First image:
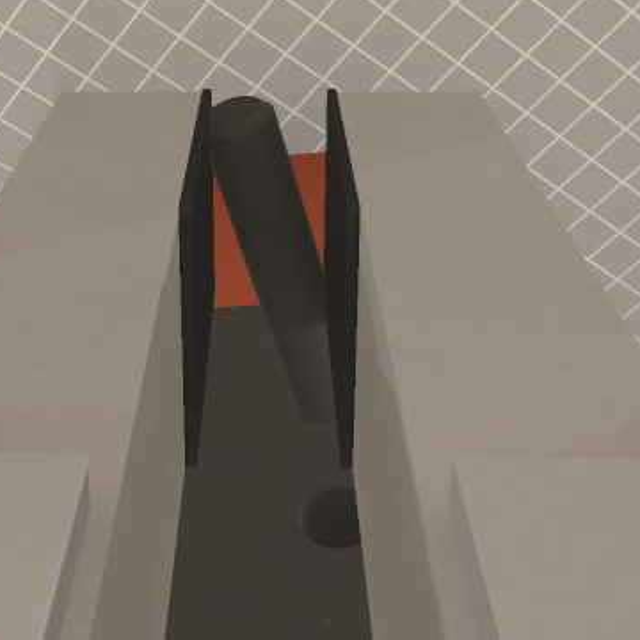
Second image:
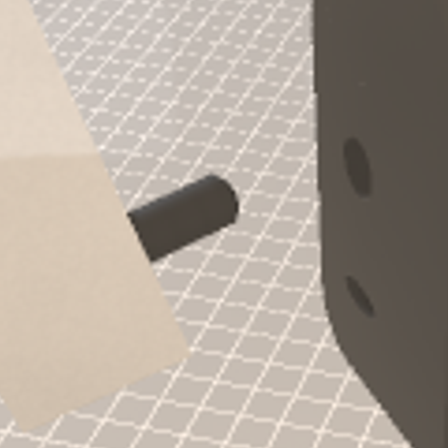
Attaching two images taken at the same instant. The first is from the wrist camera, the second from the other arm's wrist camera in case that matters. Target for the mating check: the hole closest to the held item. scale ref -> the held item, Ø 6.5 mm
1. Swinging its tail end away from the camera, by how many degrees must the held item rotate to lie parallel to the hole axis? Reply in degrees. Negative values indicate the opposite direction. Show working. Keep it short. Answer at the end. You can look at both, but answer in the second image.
If it were straight, the held item would be seen about 74° from end-on
It's seen about 68° from end-on
Its tail end leans 74 - 68 = 6° towards the camera, so its leading end points away from the camera
So: 6
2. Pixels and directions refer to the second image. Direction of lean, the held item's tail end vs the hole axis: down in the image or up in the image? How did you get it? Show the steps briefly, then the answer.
Leading end at (228, 195)
10 mm back along its center line: (157, 229)
If it were straight, that would be at (149, 216)
The difference has a component of 14.4 px down in the image
At about 8.6 px/mm, that's 14.4 / 8.6 = 1.7 mm
Its tail end leans asin(1.7 / 10) = 10° that way, so its leading end points up in the image
So: down
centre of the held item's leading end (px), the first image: (330, 406)
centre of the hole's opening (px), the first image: (337, 515)
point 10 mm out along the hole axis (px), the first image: (332, 450)
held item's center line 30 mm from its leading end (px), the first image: (244, 142)
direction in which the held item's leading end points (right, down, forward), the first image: [0.28, 0.84, 0.47]
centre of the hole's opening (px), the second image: (357, 167)
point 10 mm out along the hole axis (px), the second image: (283, 187)
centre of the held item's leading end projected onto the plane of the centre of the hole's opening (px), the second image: (357, 161)
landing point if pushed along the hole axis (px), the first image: (338, 522)
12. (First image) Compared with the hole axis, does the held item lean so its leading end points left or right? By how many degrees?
right, 11°
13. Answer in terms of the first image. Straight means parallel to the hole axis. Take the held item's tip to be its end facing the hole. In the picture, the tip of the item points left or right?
right
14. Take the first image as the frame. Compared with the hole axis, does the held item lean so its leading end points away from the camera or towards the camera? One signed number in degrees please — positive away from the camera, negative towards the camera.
-4
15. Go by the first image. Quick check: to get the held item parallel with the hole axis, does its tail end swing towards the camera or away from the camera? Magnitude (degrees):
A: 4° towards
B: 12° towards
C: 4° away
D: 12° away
A
